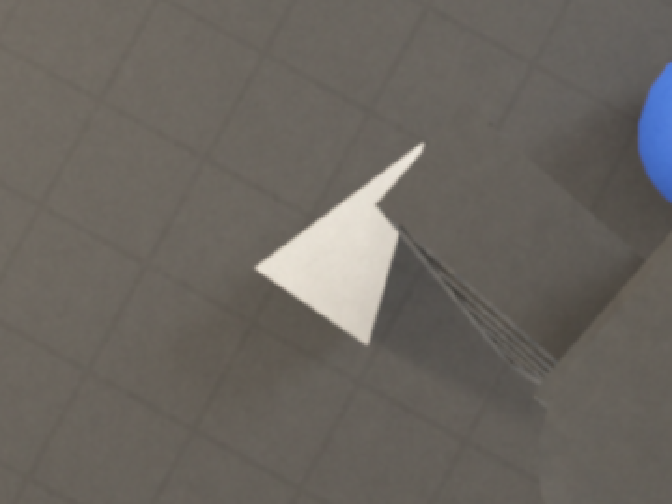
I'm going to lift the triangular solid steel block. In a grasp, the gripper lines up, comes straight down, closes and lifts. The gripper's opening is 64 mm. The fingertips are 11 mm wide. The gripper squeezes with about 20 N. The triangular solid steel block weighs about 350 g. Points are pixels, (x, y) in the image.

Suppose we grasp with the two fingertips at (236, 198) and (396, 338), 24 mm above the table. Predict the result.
It's held firmly, and lifts cleanly.
